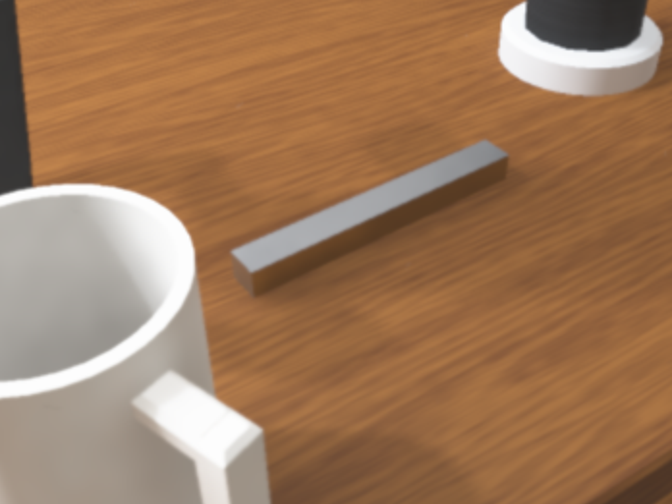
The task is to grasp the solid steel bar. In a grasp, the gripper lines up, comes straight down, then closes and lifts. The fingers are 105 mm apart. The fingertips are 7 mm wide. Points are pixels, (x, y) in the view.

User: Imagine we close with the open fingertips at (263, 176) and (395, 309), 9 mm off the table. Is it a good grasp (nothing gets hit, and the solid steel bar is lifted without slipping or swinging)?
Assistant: Yes.
